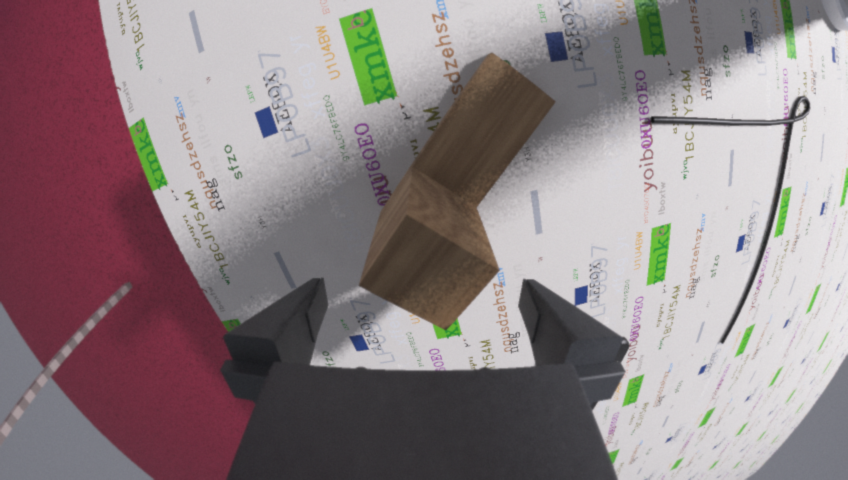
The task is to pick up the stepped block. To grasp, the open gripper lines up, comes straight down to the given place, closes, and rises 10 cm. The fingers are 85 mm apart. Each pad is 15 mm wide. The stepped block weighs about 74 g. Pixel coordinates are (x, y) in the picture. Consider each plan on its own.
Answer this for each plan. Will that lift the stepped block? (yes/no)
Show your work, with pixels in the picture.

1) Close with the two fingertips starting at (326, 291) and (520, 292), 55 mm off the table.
Way in: clear.
The fingers overlap it by 17 mm from their tips.
They meet a corner or a slope.
That's too steep for friction to hold.
Answer: no

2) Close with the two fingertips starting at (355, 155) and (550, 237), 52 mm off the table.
Way in: clear.
The fingers overlap it by 20 mm from their tips.
They meet a corner or a slope.
That's too steep for friction to hold.
Answer: no

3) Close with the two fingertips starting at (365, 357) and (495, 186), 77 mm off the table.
Way in: clear.
Between the pads: nothing. They close 5 mm short of it.
Answer: no

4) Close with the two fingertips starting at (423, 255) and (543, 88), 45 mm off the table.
Way in: a finger hits the stepped block at (438, 301).
Answer: no

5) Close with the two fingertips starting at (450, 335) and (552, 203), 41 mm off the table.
Way in: clear.
Between the pads: nothing. They close 11 mm to the side of it.
Answer: no
